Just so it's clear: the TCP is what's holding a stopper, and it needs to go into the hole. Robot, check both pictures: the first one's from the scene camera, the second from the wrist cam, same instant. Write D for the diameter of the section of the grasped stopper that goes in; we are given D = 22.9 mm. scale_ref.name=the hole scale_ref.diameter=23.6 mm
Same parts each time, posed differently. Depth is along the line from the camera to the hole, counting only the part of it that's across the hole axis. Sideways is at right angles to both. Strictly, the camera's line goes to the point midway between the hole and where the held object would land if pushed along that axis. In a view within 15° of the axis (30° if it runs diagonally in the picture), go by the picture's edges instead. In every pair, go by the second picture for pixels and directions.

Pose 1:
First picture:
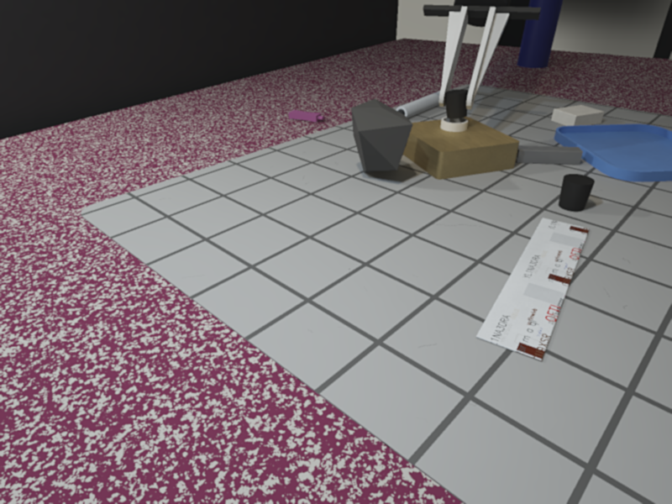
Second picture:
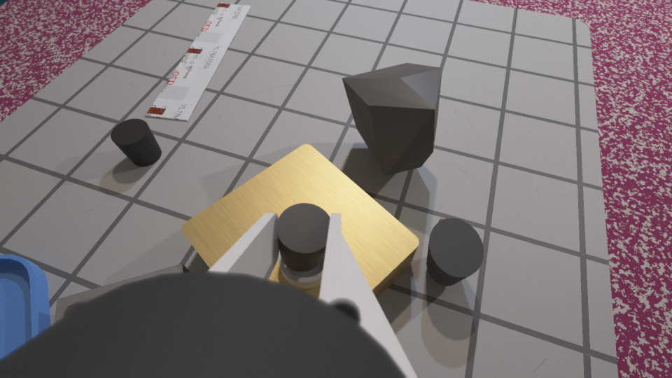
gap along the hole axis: 4 mm

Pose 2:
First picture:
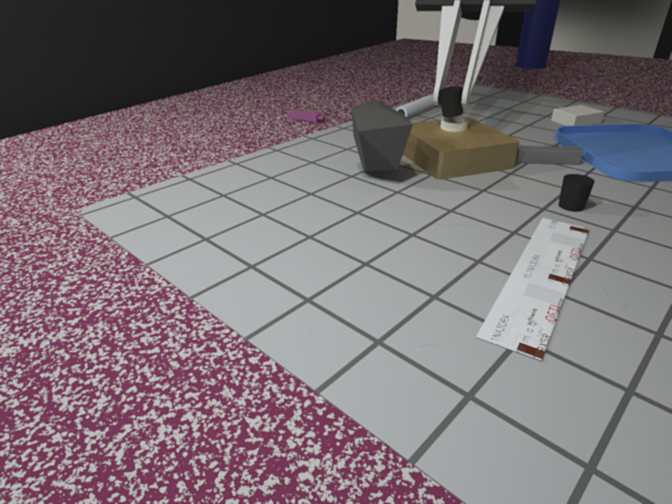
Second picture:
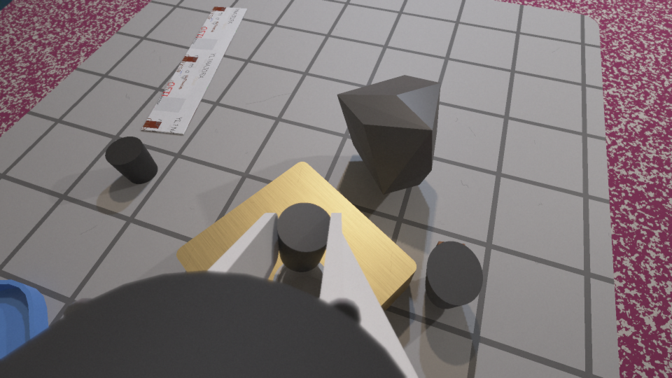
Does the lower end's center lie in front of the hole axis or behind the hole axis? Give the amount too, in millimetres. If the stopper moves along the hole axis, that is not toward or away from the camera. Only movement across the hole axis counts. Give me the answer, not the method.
behind, 12 mm
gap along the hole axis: 9 mm
